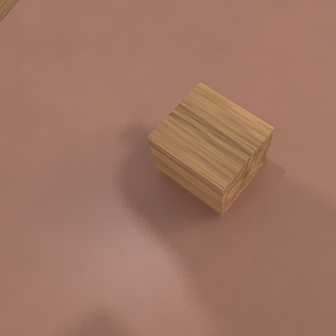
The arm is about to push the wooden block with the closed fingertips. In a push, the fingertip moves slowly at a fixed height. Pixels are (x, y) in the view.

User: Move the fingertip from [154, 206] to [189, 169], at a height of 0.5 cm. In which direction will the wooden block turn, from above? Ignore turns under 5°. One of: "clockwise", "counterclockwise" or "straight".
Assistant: clockwise
